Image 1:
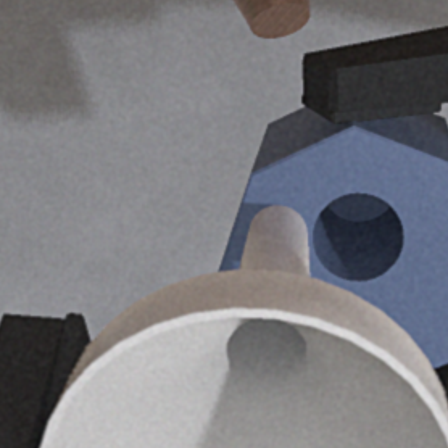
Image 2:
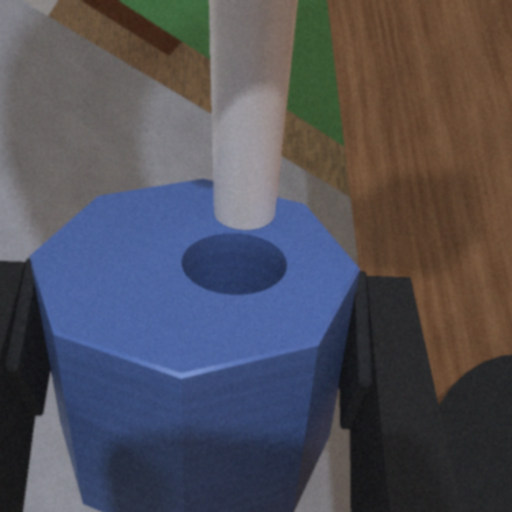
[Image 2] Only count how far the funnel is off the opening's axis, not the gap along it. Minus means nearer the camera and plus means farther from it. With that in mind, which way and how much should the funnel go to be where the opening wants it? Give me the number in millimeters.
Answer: -13.7 mm

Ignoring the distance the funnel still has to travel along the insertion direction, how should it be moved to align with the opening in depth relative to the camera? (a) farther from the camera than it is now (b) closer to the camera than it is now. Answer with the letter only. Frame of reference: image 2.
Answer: b

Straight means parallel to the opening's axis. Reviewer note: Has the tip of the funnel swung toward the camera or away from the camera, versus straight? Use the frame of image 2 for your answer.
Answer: The tip has swung 2° away from the camera.

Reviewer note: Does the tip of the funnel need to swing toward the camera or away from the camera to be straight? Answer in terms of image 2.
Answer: The tip needs to swing 2° toward the camera.

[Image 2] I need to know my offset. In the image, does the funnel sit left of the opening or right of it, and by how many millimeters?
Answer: Right of it, 1.2 mm

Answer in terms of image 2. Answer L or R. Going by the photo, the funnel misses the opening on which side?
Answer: R
